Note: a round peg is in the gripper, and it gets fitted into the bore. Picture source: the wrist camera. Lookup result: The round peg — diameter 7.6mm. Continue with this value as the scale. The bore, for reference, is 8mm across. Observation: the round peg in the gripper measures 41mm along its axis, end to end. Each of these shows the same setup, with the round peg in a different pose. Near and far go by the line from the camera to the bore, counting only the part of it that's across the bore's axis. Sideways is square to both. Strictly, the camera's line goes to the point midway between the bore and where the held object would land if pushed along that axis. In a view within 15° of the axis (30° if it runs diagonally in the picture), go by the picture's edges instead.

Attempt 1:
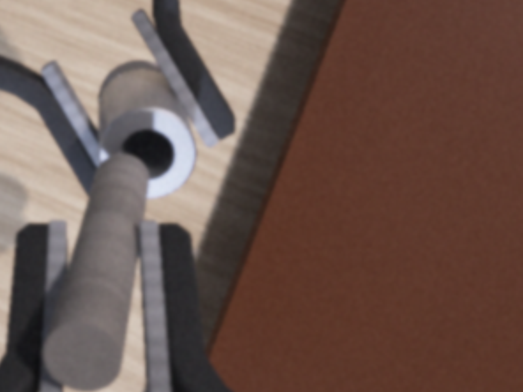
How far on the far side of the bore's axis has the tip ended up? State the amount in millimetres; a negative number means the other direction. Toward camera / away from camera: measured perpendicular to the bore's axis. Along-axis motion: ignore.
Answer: 1.5
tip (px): (122, 179)
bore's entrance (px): (147, 154)
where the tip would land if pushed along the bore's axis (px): (121, 166)

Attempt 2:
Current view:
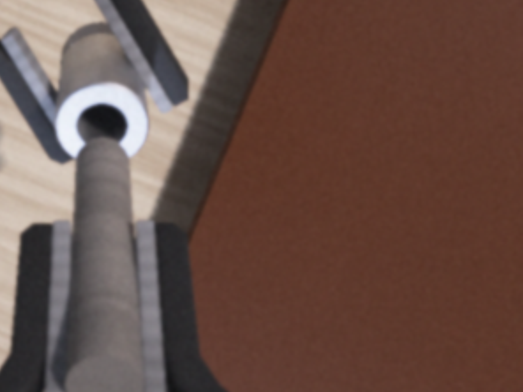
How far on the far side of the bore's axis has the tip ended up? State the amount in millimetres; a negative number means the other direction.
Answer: 0.0
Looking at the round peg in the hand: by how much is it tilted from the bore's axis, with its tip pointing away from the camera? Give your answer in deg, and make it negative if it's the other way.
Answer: 0
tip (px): (102, 161)
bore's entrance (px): (102, 126)
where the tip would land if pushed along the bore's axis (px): (102, 126)

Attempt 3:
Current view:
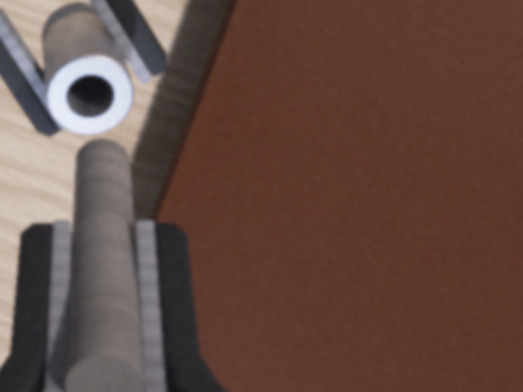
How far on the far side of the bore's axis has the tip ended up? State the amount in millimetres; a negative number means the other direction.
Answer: 0.0
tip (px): (102, 161)
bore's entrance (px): (90, 96)
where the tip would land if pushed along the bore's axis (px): (90, 96)

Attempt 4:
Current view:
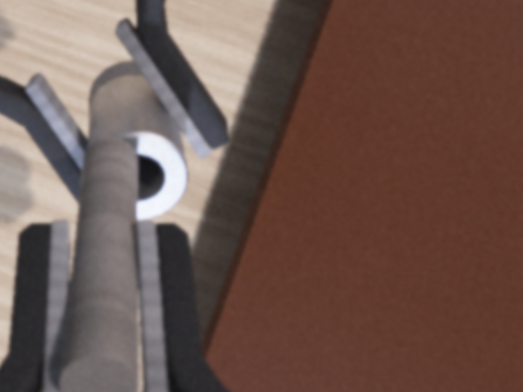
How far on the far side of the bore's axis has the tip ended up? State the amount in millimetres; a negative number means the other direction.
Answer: -3.1
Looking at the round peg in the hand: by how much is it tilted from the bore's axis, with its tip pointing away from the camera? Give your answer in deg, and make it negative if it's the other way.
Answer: 0
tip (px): (110, 161)
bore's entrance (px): (137, 178)
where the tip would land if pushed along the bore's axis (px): (110, 160)

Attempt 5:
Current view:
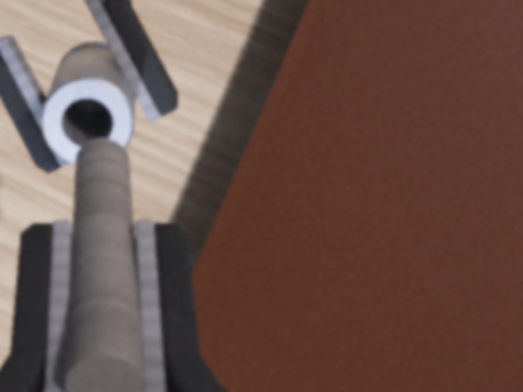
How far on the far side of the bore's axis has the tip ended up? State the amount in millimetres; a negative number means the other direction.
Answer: 1.5
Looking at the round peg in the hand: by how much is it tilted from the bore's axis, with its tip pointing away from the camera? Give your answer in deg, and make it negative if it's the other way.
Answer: -10
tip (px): (102, 161)
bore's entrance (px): (87, 123)
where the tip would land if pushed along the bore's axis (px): (105, 135)

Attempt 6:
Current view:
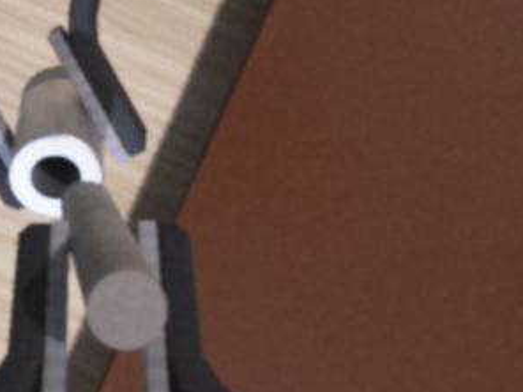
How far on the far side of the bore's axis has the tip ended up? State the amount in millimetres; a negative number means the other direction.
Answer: -0.2
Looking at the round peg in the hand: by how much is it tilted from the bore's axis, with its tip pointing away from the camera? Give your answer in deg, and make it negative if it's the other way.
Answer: 21
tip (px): (86, 206)
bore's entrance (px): (55, 177)
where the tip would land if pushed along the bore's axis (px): (87, 178)

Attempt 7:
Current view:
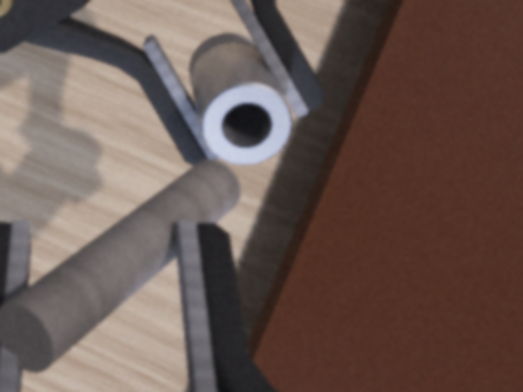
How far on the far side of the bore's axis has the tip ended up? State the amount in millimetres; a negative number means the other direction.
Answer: -2.6
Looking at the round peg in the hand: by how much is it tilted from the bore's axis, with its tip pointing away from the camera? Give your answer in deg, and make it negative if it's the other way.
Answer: 13
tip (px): (215, 185)
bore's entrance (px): (246, 125)
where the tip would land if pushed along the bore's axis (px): (200, 121)

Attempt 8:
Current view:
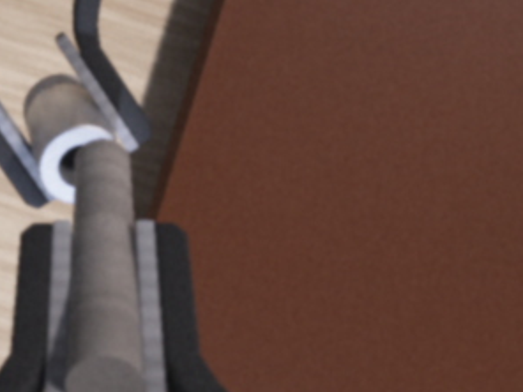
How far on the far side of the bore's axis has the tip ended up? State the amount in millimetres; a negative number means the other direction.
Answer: -9.3
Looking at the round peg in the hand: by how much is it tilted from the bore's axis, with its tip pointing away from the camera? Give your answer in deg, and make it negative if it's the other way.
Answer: -1
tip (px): (102, 161)
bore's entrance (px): (81, 166)
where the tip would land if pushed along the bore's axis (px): (80, 110)
